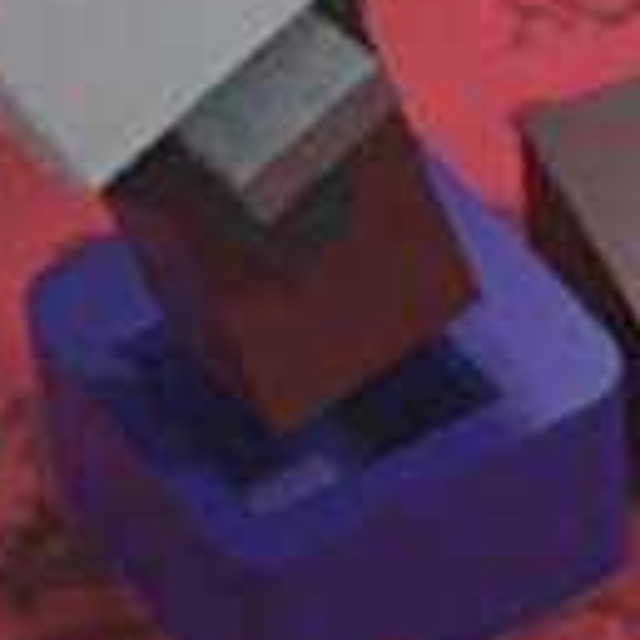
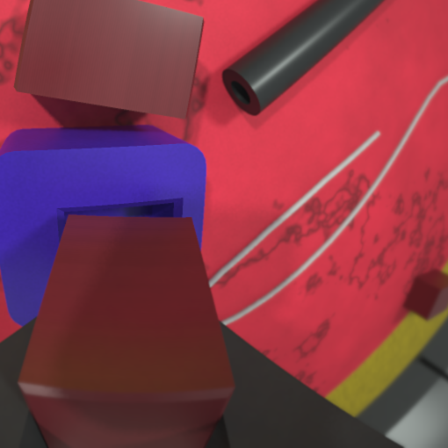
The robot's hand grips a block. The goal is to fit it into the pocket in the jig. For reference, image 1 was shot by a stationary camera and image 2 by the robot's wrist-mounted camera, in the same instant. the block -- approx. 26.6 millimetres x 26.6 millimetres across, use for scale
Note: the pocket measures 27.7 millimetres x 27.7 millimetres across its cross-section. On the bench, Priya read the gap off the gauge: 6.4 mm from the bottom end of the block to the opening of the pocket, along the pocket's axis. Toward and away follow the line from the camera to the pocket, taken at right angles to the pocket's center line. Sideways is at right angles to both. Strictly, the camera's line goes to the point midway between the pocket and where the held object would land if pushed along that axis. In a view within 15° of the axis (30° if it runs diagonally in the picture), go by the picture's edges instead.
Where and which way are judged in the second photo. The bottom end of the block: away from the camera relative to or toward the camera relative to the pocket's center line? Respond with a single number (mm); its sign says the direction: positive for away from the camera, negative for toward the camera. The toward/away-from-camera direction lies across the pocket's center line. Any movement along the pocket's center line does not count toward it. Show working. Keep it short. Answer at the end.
The second photo: leading end at (129, 261), pocket at (122, 259)
The first photo: leading end at (326, 320), pocket at (305, 372)
Let g be the gap along the axis, d the offset away from the second photo's camera, and s the offset to the right in the second photo
s ≈ 1.2 mm
In the second photo it looks 1.0 mm out along the axis: 0.54 g + 0.84 d - 0.01 s = 1.0
In the first photo it looks 5.3 mm out along the axis: 0.67 g - 0.54 d - 0.51 s = 5.3
Solving: g = 6.5 mm, d = -2.9 mm
Answer: -2.9
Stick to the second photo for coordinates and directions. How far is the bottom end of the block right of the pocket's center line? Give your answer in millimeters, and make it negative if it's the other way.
1.2
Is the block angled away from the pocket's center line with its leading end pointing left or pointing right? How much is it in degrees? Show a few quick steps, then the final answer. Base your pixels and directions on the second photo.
Leading end at (129, 261)
30 mm back along its center line: (126, 367)
If it were straight, that would be at (172, 346)
The difference has a component of 51.1 px left
At about 5.98 px/mm, that's 51.1 / 5.98 = 8.5 mm
Its rear end leans asin(8.5 / 30) = 16° that way, so its leading end points right
Answer: right, 16°
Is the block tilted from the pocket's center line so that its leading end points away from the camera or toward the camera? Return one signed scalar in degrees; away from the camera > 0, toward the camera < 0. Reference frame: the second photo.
-3
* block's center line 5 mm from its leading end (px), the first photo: (310, 286)
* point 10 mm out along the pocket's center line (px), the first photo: (297, 310)
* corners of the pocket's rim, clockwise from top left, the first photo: (130, 351), (347, 242), (482, 394), (261, 509)
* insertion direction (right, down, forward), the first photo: [0.04, 0.70, 0.72]
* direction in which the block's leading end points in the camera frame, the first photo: [0.30, 0.75, 0.59]
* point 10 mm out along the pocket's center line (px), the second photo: (132, 280)
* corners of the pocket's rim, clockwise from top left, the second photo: (64, 214), (176, 204), (171, 294), (72, 307)
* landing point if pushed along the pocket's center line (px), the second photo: (123, 248)
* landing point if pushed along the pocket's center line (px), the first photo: (331, 360)
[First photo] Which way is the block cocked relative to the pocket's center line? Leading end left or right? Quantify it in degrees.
right, 14°
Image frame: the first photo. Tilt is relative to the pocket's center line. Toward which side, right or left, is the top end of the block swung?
left
